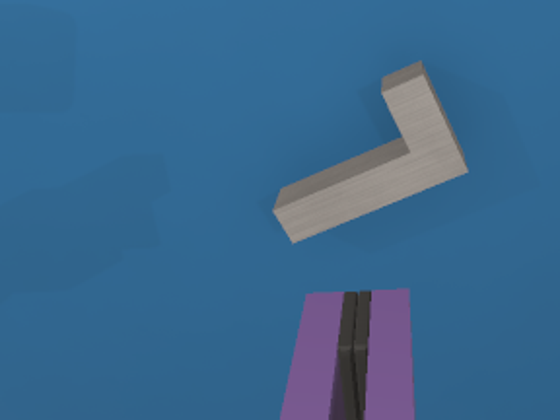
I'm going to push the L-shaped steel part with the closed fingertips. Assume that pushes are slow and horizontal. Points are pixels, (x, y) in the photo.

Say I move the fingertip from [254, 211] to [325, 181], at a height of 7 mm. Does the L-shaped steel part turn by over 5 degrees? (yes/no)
no
